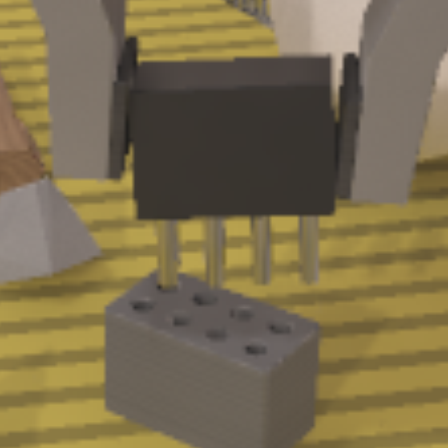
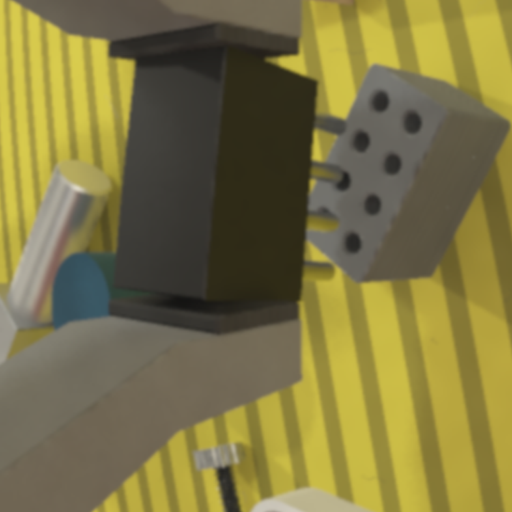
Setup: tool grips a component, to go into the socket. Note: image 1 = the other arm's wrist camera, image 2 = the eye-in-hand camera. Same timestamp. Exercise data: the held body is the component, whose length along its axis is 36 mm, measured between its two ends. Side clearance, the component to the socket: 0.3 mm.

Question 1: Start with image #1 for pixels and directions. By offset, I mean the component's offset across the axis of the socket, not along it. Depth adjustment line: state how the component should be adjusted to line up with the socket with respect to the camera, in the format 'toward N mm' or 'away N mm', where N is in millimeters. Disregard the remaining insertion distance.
away 2.7 mm
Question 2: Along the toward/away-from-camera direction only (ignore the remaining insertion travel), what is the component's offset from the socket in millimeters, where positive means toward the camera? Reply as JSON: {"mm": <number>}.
{"mm": 2.7}
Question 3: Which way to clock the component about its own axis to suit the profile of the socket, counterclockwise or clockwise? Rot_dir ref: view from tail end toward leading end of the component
clockwise
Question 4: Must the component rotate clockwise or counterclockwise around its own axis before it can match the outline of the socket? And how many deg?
30 degrees clockwise
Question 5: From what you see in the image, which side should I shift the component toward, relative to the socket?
The left
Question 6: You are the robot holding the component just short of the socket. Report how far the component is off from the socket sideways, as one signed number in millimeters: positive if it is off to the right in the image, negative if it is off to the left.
+4.6 mm
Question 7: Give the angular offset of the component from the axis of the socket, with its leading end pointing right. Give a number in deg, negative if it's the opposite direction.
+4
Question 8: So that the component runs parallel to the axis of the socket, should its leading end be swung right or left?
left
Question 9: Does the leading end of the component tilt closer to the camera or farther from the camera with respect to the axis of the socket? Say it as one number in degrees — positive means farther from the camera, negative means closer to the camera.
-9
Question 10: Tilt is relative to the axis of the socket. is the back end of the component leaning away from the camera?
yes
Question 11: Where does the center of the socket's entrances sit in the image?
(211, 315)
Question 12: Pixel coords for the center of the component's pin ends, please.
(239, 273)
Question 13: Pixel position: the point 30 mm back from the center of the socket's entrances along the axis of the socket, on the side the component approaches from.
(215, 164)
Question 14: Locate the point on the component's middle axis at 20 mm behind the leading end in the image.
(235, 162)
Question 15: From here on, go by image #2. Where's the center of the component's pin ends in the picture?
(312, 198)
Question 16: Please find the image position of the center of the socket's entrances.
(365, 173)
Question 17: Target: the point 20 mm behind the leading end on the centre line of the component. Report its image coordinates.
(237, 183)
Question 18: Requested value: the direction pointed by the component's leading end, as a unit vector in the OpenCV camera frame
[0.54, 0.12, 0.83]
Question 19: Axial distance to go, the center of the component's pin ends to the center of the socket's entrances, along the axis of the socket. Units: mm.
10.6 mm
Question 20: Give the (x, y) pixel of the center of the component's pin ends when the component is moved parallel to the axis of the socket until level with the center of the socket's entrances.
(353, 199)
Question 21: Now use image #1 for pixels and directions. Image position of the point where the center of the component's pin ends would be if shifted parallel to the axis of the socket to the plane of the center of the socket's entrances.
(237, 324)
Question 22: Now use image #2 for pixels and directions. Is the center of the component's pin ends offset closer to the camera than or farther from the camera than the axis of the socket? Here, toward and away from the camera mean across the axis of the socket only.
farther
